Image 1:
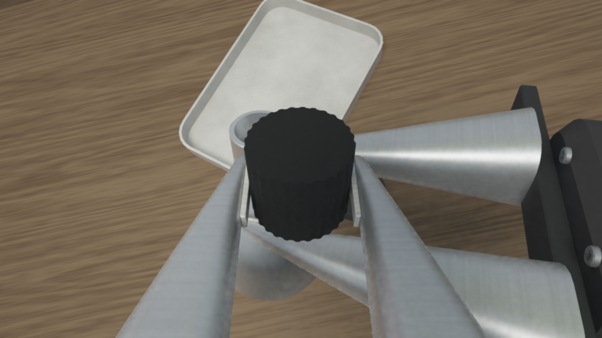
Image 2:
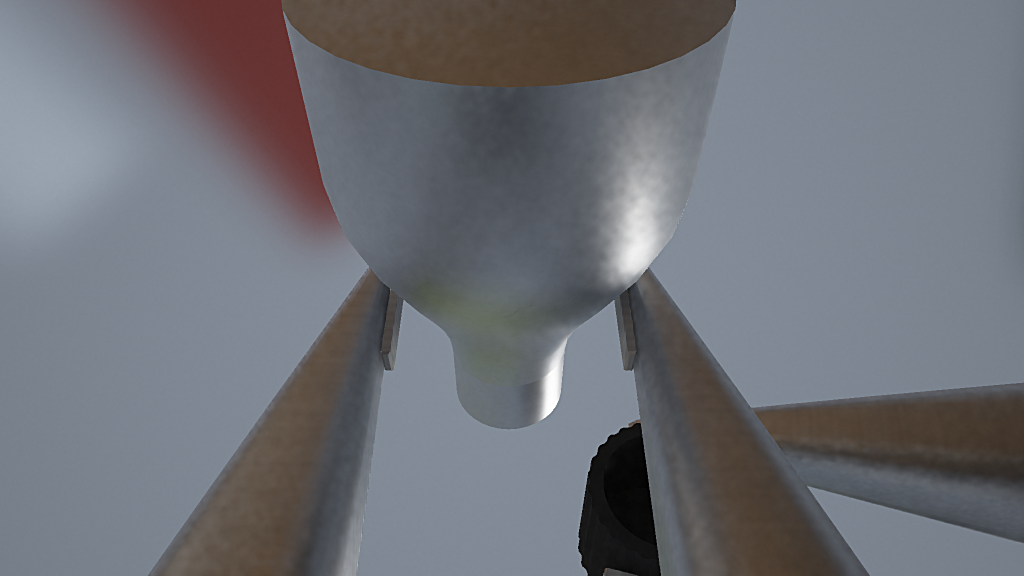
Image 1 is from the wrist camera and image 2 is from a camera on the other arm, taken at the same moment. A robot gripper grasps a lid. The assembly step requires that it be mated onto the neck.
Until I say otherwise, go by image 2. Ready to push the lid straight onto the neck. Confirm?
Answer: Not yet. Shift the lid 26 mm to the left and 14 mm further from the camera. Then slide it straight on.
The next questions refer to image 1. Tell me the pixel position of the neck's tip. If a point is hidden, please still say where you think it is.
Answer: x=258, y=128
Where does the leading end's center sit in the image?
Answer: x=300, y=201
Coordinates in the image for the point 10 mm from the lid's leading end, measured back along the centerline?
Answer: x=300, y=173
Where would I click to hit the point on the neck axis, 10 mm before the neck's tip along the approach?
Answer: x=255, y=100
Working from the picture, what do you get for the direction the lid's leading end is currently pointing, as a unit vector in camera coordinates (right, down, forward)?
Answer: [0.01, 0.68, 0.73]
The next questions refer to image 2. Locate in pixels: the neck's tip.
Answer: x=508, y=386
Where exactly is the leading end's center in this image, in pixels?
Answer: x=666, y=487
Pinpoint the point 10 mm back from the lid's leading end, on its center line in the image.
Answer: x=655, y=519
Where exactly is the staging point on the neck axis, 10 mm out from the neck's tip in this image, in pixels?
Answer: x=508, y=420
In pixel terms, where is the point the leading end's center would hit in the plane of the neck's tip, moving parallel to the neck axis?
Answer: x=666, y=487
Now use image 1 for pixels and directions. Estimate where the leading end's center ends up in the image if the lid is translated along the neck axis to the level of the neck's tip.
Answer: x=300, y=201
